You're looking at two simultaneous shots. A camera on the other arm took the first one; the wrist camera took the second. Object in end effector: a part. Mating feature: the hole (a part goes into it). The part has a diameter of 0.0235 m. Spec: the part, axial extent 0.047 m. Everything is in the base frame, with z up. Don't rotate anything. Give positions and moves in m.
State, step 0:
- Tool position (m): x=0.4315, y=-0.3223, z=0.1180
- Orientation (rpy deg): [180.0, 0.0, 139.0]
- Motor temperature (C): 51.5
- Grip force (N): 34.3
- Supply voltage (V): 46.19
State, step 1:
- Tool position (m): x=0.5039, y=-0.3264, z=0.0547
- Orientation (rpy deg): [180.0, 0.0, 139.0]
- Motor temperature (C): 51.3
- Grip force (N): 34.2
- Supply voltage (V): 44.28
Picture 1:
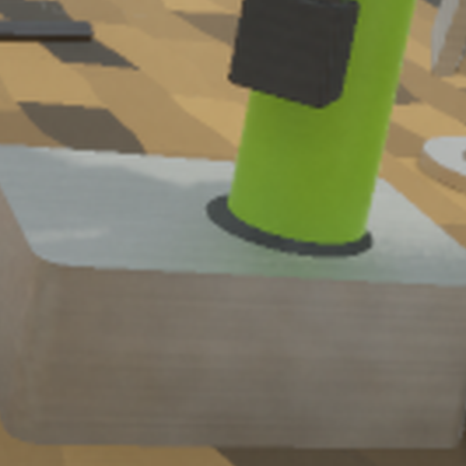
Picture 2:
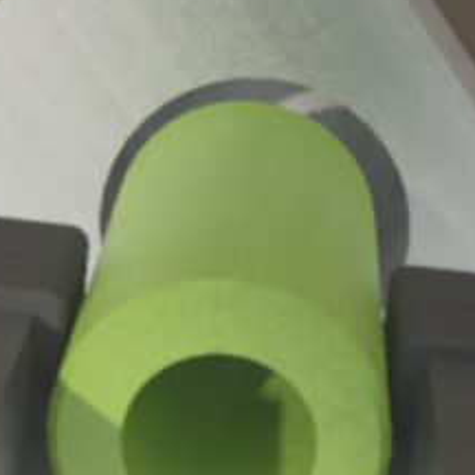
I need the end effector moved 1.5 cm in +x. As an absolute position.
x=0.5189, y=-0.3264, z=0.0547

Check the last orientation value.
[180.0, 0.0, 139.0]

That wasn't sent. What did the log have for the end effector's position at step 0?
x=0.4315, y=-0.3223, z=0.1180
